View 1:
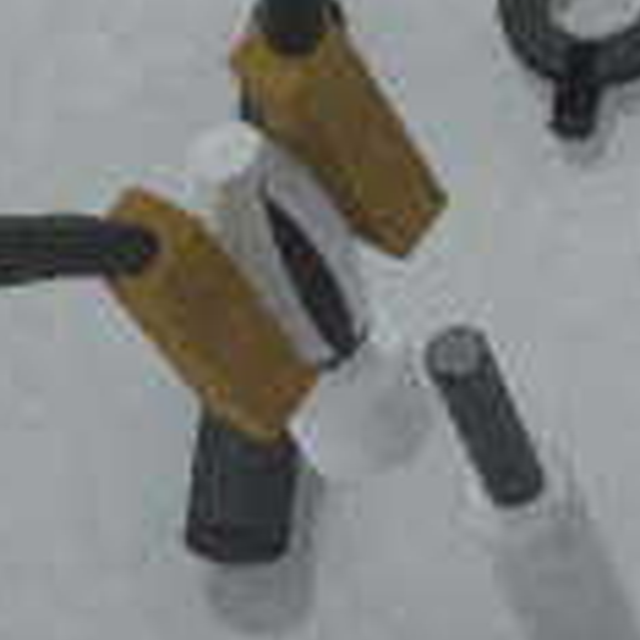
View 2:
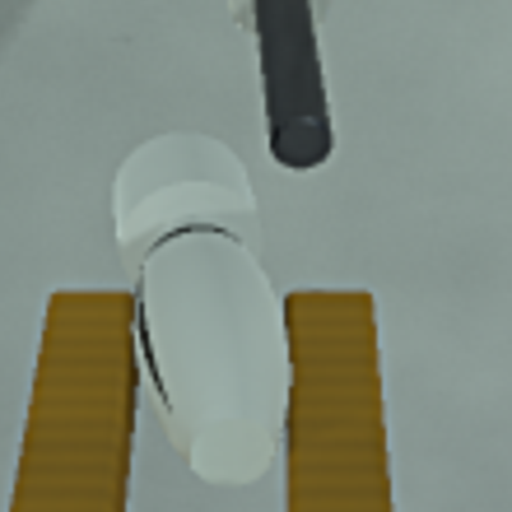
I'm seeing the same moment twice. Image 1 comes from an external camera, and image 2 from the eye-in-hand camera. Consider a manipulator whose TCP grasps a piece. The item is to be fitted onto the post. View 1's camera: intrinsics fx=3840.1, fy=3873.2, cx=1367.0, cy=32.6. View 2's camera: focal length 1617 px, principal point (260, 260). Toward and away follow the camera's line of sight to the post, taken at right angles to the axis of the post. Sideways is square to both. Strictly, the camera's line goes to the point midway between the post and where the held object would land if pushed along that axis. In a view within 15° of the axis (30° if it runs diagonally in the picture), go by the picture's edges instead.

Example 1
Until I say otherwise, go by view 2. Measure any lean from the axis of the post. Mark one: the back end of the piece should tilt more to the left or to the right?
left
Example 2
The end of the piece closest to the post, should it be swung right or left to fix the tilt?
It should be swung right.
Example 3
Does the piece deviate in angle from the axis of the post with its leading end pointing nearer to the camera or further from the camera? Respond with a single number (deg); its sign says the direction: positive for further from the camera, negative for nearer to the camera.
8
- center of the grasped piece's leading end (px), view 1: (369, 424)
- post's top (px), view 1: (455, 351)
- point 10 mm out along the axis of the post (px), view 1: (430, 296)
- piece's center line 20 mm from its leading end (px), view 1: (294, 283)
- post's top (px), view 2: (301, 146)
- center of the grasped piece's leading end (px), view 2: (181, 192)
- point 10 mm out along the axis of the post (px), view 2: (311, 213)
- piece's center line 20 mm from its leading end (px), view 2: (205, 315)
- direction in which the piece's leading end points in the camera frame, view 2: [-0.13, -0.49, 0.86]
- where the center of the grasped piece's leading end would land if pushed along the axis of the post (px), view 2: (179, 155)
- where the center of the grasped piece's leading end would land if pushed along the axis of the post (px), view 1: (384, 453)
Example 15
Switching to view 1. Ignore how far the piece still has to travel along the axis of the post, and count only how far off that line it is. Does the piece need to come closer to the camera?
No.
